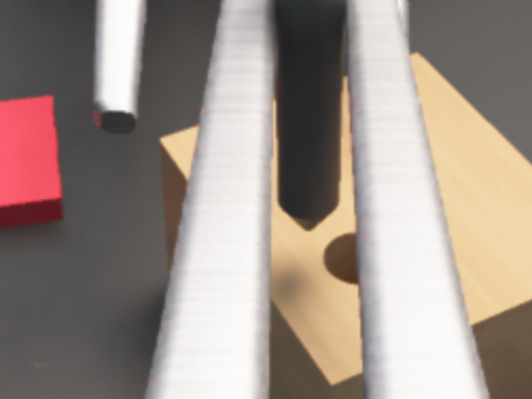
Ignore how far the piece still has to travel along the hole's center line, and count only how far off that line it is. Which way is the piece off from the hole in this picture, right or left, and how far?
Left, 8 mm
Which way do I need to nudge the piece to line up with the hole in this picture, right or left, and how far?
Right, 8 mm
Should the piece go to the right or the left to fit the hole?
It should go to the right.
